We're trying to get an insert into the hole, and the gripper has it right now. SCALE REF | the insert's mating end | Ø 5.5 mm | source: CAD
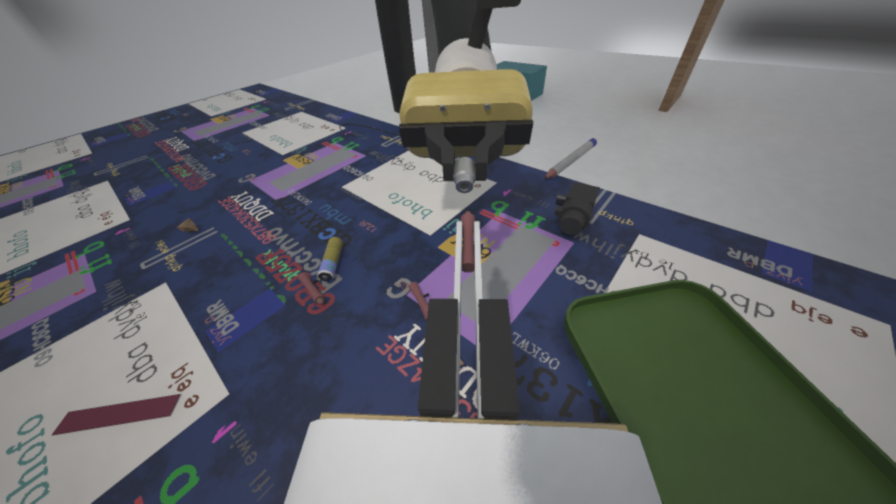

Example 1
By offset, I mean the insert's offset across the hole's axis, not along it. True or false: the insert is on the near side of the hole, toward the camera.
False
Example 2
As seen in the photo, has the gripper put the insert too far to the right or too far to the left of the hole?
It has put it too far to the right.
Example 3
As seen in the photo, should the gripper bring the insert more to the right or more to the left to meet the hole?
It should bring it more to the left.
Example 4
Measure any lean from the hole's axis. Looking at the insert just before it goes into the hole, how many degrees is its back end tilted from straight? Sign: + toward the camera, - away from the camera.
+4°
